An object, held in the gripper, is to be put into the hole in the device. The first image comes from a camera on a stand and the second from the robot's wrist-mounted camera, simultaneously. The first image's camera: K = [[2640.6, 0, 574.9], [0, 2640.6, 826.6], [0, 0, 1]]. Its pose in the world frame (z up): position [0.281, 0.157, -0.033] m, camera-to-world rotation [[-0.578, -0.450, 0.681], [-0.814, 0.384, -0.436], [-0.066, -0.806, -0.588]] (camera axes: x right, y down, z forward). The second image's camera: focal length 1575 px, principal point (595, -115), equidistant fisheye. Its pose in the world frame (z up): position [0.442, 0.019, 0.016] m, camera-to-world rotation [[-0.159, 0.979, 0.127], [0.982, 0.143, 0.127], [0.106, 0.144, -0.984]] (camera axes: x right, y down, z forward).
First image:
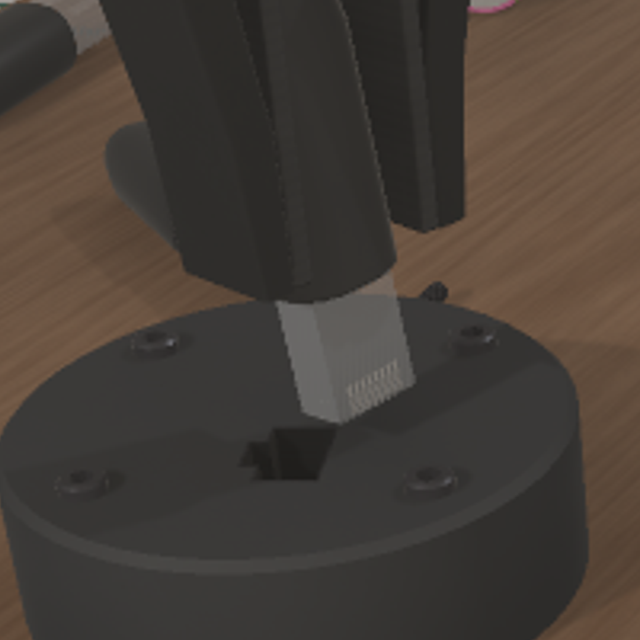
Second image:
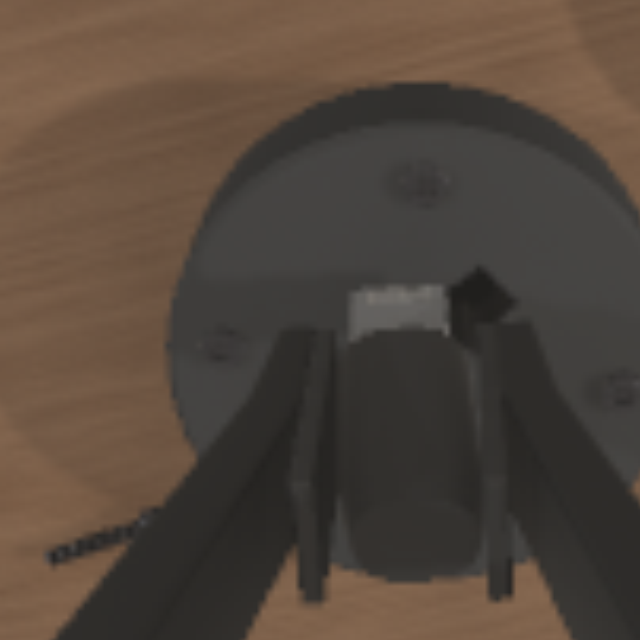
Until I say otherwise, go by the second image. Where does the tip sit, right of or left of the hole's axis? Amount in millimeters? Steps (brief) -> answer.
Tip at (399, 309), hole at (463, 313)
Gap along the axis ≈ 4.4 mm
Pushed straight in, it lands at (399, 296)
Its miss has a component of 63.1 px left
Scale that way ≈ 7.68 px/mm
Offset = 63.1 / 7.68 = 8.2 mm
So: 8.2 mm left
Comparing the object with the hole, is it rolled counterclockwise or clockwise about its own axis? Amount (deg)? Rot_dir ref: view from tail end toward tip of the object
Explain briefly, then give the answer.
Across its tip, its midline runs from (354, 311) to (444, 307)
Matched to the hole, that would run from (365, 335) to (433, 283)
So it's rolled about 39° clockwise
So: 39 degrees clockwise
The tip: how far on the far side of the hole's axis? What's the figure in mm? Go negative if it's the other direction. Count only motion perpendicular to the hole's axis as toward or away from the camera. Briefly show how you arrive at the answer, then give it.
The second image: tip at (399, 309), hole at (463, 313)
The first image: tip at (359, 399), hole at (294, 454)
Let g be the gap along the axis, d the offset away from the second image's camera, and s the offset to the right in the second image
s ≈ -8.2 mm
In the second image it looks -0.9 mm out along the axis: 0.4 g + 0.91 d + 0.04 s = -0.9
In the first image it looks 5.1 mm out along the axis: 0.89 g + 0.38 d - 0.26 s = 5.1
Solving: g = 4.4 mm, d = -2.6 mm
So: -2.6
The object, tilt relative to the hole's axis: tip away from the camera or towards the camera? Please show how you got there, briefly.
If it were straight, the object would be seen about 24° from end-on
It's seen about 30° from end-on
Its tail end leans 30 - 24 = 6° away from the camera, so its tip points towards the camera
So: Towards
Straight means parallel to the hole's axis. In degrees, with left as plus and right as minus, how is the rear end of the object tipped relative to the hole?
-2°
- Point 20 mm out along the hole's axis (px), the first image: (271, 292)
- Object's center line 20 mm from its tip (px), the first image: (322, 234)
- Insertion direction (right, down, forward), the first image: [0.07, 0.81, 0.59]
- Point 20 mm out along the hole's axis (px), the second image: (468, 380)
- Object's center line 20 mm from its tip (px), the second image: (405, 393)
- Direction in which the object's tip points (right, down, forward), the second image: [-0.14, -0.25, 0.96]
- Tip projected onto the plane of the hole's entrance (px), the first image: (364, 434)
